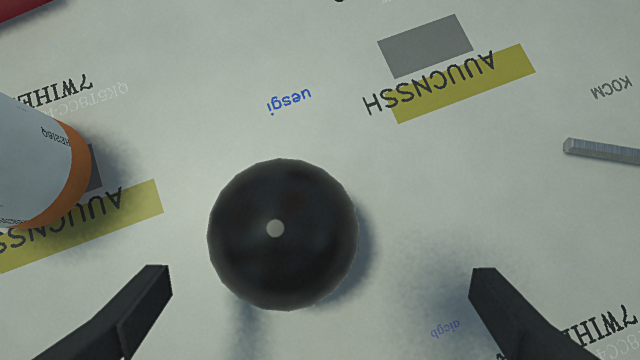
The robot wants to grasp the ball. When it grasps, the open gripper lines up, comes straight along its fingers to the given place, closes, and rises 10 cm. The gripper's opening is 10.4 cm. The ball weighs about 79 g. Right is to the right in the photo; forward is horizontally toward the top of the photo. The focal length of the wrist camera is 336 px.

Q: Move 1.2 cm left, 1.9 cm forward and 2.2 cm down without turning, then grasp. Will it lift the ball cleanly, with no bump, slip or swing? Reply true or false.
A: true
